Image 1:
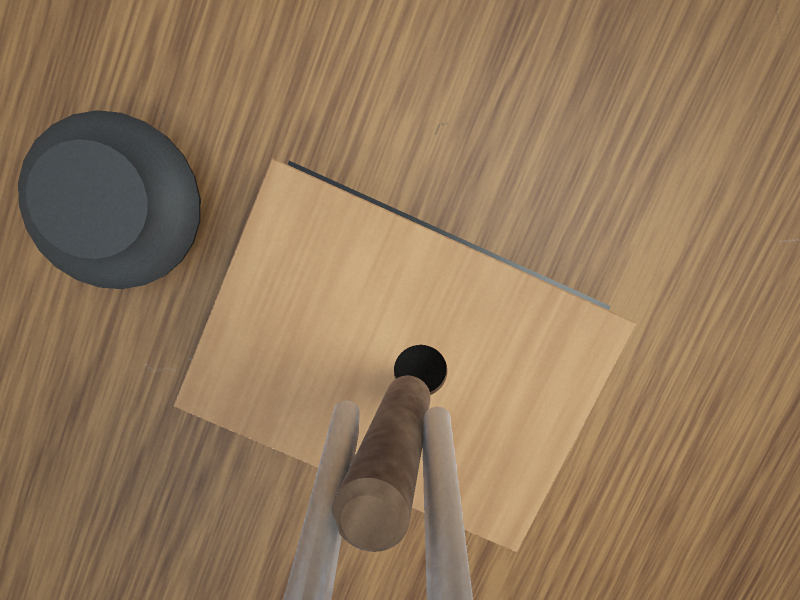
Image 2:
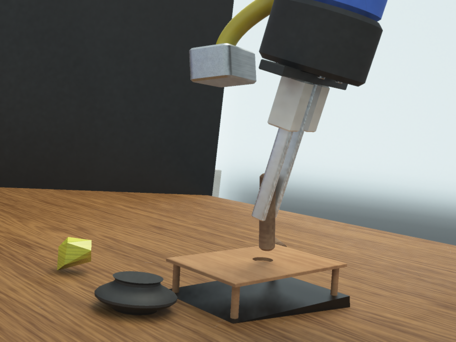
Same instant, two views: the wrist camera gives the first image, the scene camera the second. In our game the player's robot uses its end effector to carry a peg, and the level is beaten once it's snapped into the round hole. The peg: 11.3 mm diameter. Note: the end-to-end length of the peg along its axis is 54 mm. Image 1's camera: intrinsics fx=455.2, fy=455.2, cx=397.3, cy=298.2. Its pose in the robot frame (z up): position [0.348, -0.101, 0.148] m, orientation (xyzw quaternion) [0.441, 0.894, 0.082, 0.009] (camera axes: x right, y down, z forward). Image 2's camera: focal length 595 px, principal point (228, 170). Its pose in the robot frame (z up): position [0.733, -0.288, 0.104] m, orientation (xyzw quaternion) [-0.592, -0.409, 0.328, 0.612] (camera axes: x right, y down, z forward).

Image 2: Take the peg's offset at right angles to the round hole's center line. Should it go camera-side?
No.

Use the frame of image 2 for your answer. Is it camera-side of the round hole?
Yes.

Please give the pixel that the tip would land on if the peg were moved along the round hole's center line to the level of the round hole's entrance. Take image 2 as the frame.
(266, 261)

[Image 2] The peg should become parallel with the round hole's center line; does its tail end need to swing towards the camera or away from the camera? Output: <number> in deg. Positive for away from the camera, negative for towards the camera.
6

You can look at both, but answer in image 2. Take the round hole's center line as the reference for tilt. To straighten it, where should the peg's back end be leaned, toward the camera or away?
It should be leaned away from the camera.

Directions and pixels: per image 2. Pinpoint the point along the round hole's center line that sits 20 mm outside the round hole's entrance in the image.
(264, 232)

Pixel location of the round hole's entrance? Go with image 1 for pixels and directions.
(420, 371)

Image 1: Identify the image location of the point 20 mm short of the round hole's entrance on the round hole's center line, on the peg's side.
(423, 395)

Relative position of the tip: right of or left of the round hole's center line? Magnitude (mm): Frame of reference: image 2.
right, 2.4 mm

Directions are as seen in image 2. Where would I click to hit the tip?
(266, 249)

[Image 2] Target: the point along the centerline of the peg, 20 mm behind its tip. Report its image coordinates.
(267, 221)

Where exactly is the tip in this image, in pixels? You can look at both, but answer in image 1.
(409, 395)

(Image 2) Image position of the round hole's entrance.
(262, 259)

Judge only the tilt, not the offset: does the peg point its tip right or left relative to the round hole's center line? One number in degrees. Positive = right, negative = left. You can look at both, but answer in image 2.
3

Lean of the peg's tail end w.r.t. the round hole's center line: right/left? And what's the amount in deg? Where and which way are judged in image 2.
left, 3 degrees

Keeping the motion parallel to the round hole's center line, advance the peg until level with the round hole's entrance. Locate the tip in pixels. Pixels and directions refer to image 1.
(408, 384)

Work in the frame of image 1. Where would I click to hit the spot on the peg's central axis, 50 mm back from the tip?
(373, 505)
